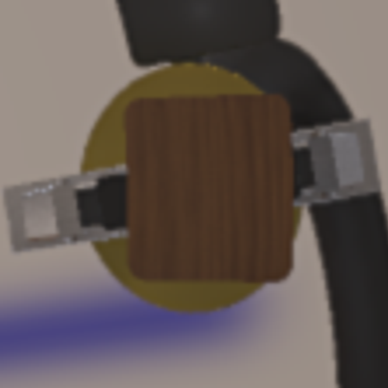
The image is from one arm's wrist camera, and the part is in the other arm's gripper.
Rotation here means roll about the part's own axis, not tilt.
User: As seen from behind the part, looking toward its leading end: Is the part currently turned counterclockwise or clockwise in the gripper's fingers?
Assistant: Counterclockwise

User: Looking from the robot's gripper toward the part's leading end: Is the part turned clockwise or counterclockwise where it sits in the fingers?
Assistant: Counterclockwise

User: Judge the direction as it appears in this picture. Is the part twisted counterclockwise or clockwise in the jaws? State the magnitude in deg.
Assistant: Clockwise, 9°
